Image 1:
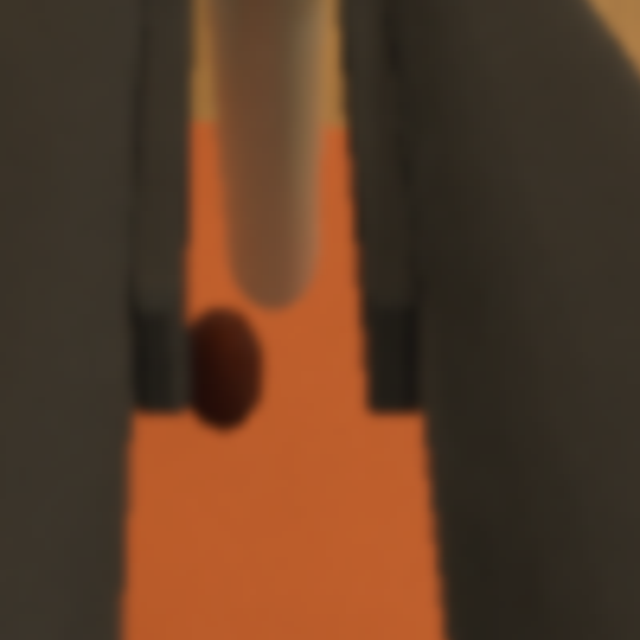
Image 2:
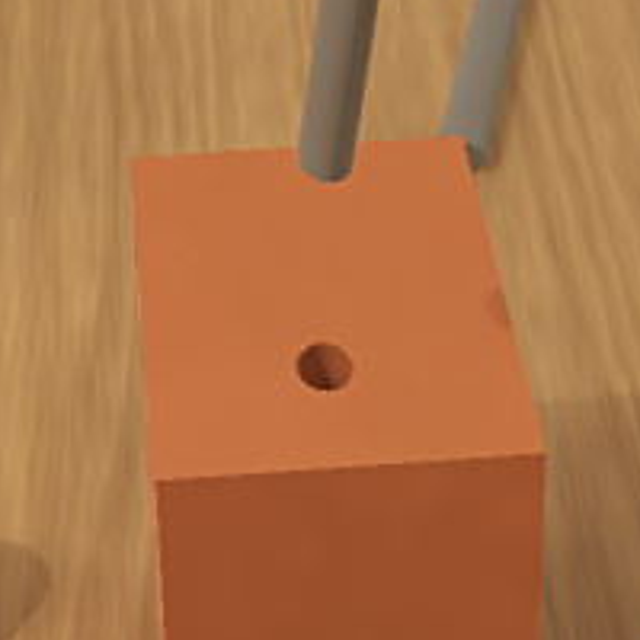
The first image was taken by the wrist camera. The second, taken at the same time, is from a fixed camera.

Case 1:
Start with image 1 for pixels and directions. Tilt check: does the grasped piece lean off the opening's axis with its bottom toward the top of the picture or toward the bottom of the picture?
Down
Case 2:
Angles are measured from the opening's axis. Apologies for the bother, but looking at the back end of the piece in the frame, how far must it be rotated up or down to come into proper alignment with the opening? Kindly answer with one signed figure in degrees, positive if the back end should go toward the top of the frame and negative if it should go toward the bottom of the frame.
-1.7°
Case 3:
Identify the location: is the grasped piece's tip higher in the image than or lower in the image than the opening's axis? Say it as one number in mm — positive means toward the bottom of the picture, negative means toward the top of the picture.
-2
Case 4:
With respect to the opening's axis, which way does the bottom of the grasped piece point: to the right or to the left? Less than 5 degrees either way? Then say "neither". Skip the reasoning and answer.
Right
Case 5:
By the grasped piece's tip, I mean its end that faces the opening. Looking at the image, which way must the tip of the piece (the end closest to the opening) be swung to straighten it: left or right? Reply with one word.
left
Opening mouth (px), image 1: (221, 367)
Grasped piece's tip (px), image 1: (271, 241)
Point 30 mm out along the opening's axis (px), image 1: (278, 273)
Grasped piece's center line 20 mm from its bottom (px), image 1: (269, 148)
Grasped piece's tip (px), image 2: (324, 159)
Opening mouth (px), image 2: (325, 366)
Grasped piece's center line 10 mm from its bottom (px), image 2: (337, 74)
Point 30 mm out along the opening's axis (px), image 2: (321, 125)
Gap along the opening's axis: 28 mm
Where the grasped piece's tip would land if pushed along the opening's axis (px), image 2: (327, 379)
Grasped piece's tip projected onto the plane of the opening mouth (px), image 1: (220, 331)
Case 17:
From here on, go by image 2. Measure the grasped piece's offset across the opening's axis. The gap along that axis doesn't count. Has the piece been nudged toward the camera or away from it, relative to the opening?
Toward it
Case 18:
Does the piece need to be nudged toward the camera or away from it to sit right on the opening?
Away from it
